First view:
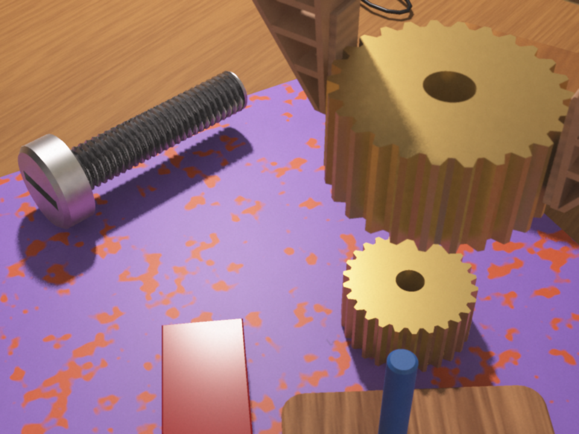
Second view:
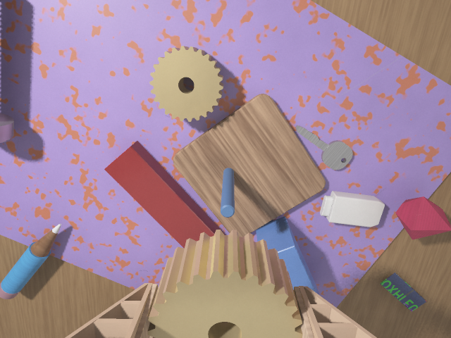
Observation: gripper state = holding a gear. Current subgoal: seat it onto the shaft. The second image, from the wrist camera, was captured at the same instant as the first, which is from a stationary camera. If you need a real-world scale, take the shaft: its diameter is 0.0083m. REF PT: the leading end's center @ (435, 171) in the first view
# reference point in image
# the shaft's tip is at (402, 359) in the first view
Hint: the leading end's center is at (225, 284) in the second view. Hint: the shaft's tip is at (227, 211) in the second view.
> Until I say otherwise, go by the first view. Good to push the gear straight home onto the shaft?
Not yet. Shift the gear 1 mm to the left and 3 mm nearer to the camera. Then push it straight on.
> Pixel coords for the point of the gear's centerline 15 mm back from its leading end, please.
(444, 116)
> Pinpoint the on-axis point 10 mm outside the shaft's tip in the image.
(406, 336)
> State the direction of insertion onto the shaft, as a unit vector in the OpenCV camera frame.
[0.00, 0.72, 0.70]
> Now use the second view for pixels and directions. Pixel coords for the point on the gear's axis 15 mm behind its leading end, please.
(225, 315)
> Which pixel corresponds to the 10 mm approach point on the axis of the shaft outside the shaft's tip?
(227, 220)
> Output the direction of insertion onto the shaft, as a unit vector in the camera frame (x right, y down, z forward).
[0.02, -0.35, 0.94]
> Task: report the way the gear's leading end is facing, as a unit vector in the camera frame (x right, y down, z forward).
[0.01, -0.35, 0.94]
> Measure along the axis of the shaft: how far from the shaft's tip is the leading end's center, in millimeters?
64 mm
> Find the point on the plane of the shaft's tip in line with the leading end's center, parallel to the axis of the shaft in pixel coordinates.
(227, 207)
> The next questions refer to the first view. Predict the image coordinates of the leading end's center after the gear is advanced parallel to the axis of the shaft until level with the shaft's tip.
(409, 352)
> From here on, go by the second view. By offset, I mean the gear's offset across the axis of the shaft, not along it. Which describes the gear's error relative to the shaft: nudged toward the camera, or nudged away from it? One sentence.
It's nudged toward the camera.
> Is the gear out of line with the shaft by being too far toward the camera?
Yes
